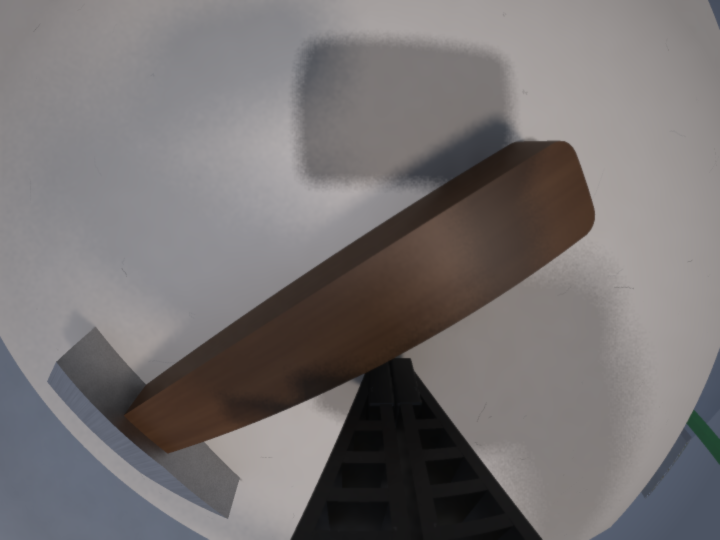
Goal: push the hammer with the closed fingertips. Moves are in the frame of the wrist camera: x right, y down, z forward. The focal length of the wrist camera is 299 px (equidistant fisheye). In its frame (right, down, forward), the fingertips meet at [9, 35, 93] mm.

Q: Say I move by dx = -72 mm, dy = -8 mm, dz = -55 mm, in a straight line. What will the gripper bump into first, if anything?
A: The hammer

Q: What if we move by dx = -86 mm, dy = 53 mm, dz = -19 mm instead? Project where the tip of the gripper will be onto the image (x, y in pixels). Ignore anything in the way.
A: [160, 495]

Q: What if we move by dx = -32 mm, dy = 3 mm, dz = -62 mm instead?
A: [208, 516]
